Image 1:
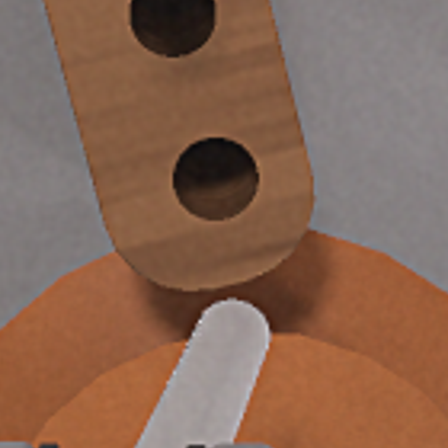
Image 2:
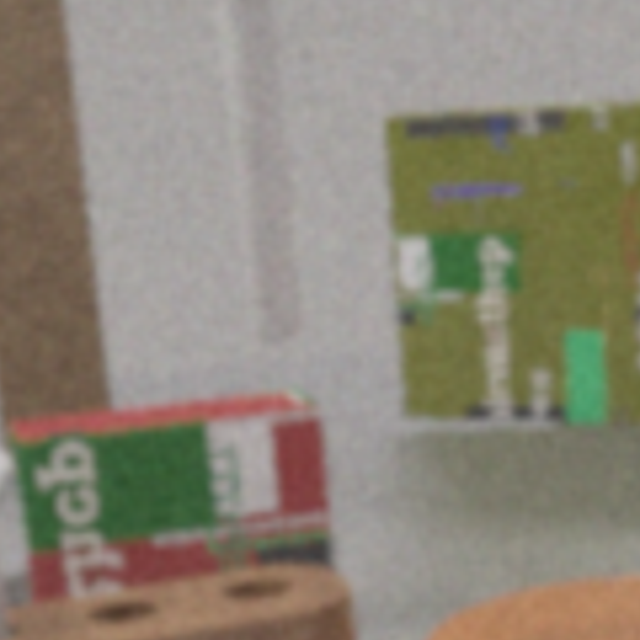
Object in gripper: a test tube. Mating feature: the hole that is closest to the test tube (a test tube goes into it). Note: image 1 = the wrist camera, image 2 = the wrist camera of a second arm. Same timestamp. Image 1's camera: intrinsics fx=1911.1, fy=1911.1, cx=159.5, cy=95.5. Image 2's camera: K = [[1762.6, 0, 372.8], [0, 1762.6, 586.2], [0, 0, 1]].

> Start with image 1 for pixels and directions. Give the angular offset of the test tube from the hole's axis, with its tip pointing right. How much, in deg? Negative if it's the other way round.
10.8
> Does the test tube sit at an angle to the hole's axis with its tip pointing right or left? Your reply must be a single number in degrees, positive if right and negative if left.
10.8
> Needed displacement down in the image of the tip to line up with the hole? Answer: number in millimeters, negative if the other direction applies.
-7.1
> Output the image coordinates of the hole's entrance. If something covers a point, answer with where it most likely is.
(215, 179)
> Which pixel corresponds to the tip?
(234, 332)
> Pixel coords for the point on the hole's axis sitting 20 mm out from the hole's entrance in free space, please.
(222, 218)
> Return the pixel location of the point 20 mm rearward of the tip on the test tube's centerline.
(208, 391)
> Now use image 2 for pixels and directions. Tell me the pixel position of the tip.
(278, 333)
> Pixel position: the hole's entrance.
(258, 589)
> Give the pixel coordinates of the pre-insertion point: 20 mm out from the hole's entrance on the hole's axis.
(247, 474)
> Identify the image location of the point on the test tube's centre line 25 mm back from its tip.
(263, 181)
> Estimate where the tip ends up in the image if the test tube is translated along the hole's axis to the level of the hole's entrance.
(300, 584)
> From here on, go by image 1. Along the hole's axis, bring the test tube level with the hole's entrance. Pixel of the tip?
(217, 230)
